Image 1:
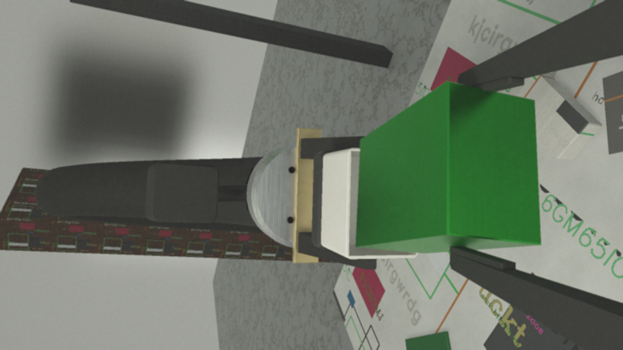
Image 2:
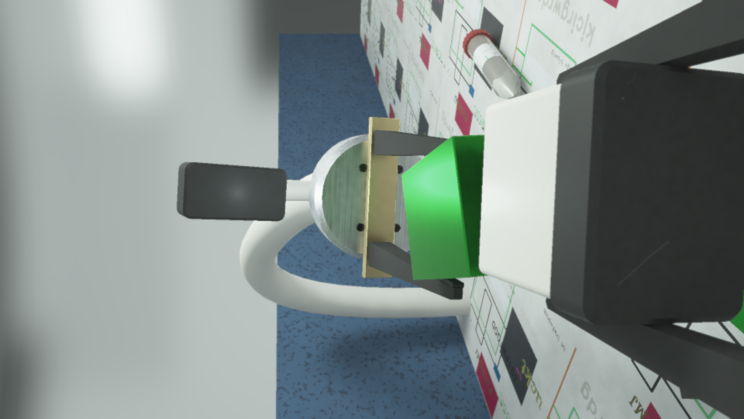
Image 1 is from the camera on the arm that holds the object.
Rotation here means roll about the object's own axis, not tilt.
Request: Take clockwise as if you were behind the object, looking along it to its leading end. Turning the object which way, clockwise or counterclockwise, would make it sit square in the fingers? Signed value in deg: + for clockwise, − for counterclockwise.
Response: -6
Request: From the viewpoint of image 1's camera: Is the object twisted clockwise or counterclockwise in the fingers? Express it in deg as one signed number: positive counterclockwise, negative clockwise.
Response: -6
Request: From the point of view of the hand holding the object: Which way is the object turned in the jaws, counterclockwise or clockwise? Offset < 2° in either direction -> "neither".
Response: clockwise
